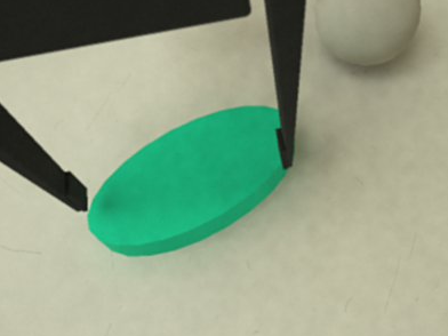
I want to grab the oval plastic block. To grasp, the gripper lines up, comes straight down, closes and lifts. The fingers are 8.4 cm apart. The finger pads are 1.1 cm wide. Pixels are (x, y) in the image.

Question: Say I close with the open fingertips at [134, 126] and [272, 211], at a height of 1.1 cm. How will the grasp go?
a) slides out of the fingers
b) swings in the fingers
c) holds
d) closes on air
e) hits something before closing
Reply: c
